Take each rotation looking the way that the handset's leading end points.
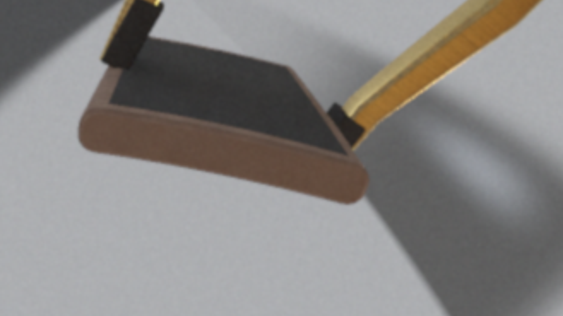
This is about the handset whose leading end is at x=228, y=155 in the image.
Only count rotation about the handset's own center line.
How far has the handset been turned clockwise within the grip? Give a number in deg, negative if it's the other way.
18
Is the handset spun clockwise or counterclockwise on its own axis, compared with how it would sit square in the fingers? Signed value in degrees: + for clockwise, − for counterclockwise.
18
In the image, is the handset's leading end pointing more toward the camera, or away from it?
toward
